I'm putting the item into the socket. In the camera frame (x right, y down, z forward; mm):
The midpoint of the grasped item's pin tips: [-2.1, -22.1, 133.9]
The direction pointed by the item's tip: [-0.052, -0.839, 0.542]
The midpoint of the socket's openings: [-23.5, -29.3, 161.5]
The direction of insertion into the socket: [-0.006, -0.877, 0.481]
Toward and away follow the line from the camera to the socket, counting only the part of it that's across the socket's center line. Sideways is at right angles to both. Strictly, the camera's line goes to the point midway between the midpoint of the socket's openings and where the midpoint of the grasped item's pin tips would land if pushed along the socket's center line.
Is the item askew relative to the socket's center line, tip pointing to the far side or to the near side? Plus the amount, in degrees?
far side, 4.4°
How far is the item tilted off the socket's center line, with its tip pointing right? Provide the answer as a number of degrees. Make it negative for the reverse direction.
-2.2
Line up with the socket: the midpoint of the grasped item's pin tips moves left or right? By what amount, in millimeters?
left, 19.0 mm
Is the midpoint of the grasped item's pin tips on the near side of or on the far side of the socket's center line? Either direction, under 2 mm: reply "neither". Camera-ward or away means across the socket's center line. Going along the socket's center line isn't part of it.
near side
